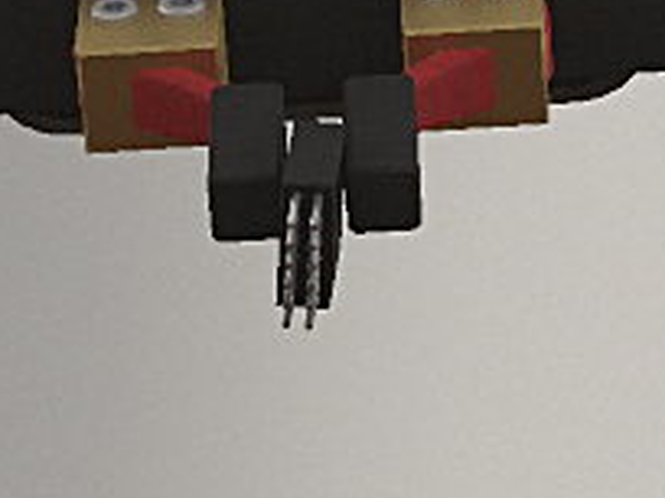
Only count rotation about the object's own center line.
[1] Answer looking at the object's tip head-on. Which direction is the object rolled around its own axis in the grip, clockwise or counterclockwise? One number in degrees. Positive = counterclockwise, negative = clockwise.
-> -6
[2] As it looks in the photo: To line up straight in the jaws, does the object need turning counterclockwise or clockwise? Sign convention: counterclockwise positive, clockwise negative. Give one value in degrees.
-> 6
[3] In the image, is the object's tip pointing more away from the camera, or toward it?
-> toward
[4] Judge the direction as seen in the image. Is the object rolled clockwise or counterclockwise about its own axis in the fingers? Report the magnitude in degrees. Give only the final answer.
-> 6 degrees clockwise
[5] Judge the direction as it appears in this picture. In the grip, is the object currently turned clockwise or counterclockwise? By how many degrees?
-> 6 degrees clockwise
